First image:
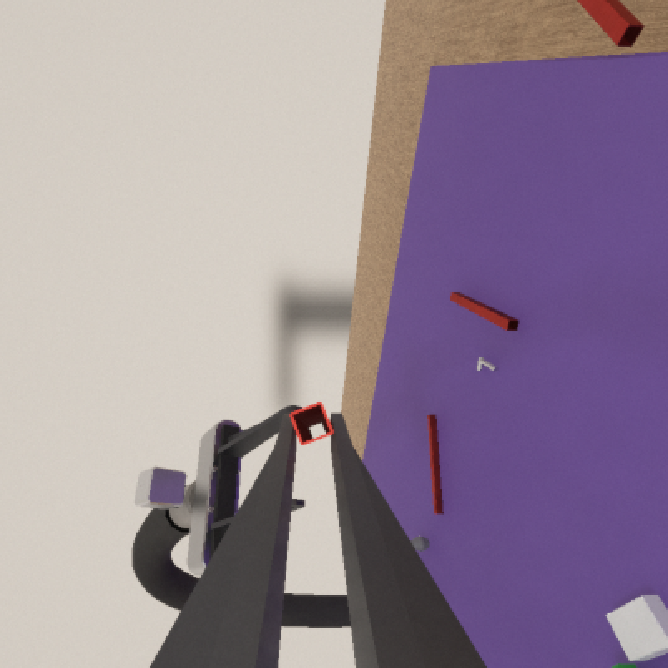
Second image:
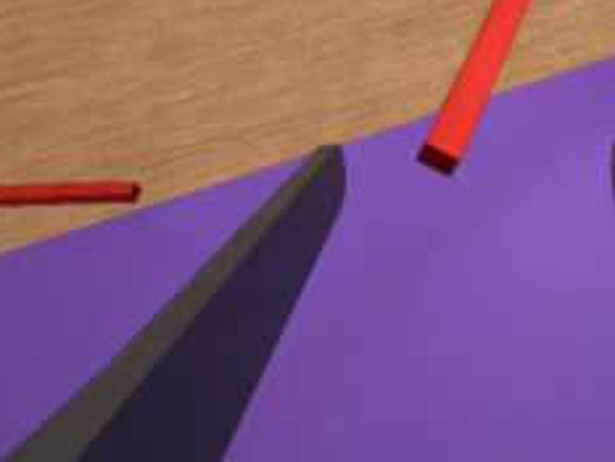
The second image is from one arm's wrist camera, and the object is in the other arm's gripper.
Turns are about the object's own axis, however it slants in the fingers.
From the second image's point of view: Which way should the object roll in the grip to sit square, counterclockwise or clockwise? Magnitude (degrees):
20 degrees counterclockwise
